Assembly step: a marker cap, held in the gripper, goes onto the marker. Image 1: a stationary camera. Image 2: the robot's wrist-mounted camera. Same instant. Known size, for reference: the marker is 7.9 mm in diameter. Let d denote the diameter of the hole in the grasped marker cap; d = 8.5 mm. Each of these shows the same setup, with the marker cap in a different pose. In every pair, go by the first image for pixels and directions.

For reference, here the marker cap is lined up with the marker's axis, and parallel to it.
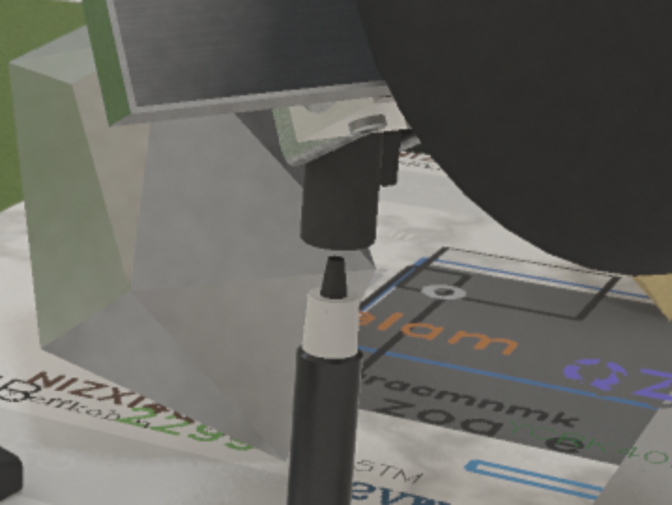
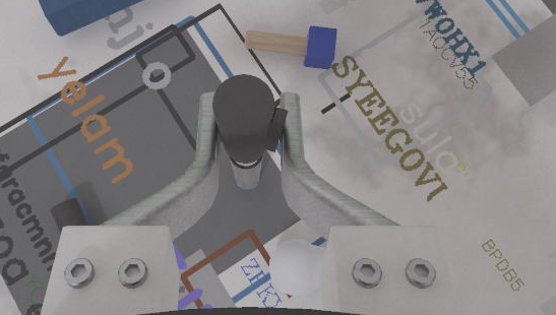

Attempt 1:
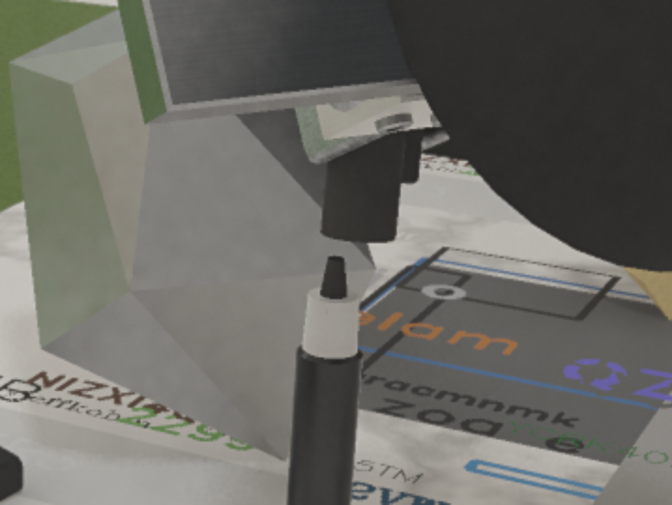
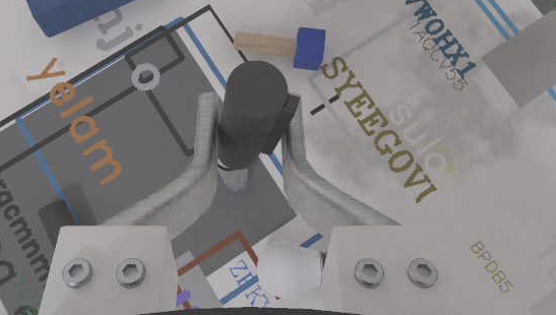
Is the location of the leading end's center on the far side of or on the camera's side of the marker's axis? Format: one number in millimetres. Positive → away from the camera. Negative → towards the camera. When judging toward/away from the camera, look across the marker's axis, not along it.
1
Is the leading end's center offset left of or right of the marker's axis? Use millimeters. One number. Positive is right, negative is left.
3
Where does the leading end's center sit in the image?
(357,237)
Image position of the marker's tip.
(336,258)
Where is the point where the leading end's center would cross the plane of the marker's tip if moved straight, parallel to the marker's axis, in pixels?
(356,258)
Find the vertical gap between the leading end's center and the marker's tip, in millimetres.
3

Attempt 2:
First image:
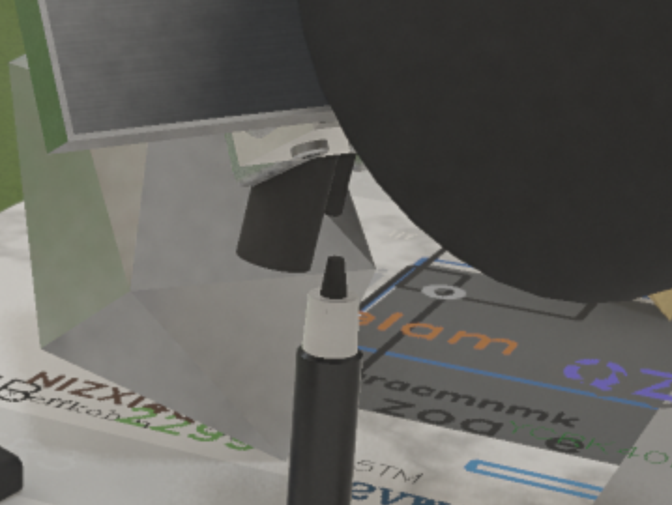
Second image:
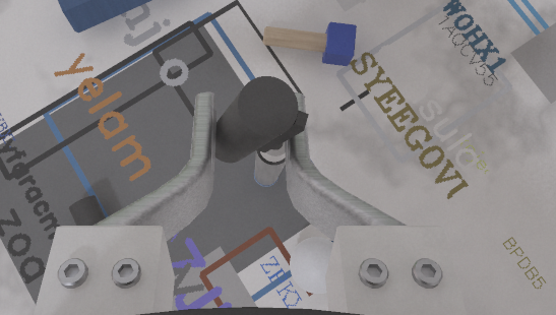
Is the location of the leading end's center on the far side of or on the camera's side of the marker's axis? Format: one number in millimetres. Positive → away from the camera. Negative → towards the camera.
-7
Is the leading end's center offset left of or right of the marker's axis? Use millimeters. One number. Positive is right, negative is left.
-9
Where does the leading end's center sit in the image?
(272,262)
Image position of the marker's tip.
(336,258)
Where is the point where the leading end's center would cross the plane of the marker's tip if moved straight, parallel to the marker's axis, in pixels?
(272,270)
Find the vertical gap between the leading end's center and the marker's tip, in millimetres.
1
